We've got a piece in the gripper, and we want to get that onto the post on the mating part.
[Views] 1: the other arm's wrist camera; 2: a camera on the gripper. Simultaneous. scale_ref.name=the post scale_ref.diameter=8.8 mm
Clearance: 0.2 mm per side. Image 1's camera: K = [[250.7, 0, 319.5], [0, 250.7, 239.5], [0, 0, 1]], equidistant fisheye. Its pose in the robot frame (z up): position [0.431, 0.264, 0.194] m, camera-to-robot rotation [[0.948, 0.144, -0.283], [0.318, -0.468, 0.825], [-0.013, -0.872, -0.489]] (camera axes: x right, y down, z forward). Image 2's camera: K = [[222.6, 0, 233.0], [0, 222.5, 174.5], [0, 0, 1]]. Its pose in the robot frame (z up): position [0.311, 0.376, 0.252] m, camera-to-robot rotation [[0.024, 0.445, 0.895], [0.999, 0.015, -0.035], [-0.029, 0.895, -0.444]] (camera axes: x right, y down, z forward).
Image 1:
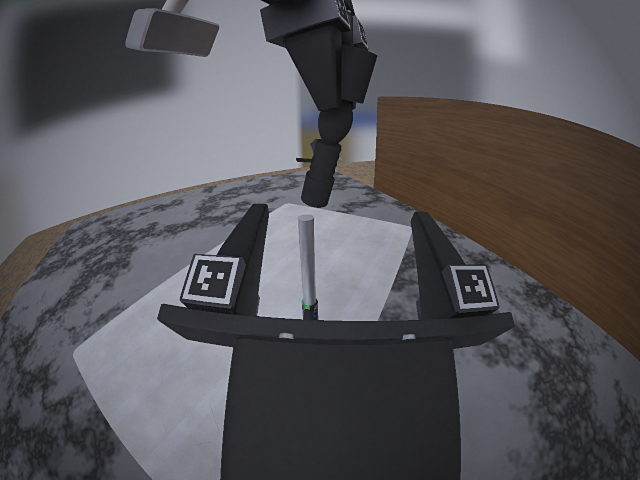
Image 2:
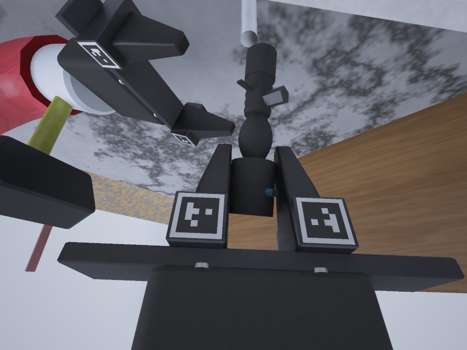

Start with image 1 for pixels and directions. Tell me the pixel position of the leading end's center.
(314, 200)

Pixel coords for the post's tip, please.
(305, 217)

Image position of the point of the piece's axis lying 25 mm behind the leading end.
(325, 159)

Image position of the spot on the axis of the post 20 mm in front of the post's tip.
(304, 182)

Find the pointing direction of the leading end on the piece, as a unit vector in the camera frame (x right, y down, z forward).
[-0.23, 0.76, 0.60]

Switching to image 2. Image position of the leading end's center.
(261, 53)

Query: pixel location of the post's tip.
(248, 39)

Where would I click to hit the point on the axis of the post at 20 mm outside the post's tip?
(248, 65)

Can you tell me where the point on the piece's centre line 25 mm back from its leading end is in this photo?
(258, 98)

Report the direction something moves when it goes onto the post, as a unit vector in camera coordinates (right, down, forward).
[0.03, -0.90, 0.44]

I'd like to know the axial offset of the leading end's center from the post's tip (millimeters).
7.7

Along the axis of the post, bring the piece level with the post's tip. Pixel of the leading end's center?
(261, 44)

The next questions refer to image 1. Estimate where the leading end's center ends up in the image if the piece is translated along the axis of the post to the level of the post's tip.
(314, 213)

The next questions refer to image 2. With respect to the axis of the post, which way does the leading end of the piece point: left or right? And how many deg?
5° right

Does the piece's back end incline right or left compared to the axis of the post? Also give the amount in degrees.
5° left

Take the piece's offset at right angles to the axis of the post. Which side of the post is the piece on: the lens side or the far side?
the far side

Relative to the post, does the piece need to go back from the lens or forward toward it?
Forward toward the lens, 3.3 mm.

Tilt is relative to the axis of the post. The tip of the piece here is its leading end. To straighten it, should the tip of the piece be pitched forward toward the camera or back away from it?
The tip should be pitched back away from the camera.

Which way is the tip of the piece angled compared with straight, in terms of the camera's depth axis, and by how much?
Toward the camera, 16°

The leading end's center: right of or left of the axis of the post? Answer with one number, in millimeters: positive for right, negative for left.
+6.4

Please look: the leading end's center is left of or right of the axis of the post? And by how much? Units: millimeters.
6.4 mm right

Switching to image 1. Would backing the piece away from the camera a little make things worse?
Yes
